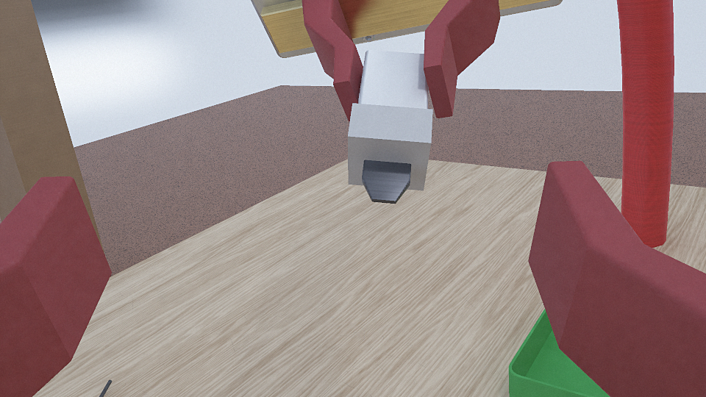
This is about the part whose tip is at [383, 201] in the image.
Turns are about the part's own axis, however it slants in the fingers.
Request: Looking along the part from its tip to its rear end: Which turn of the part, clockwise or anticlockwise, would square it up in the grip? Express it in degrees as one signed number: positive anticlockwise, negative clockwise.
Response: 17
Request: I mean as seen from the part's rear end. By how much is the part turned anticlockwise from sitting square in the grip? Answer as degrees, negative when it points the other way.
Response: 17
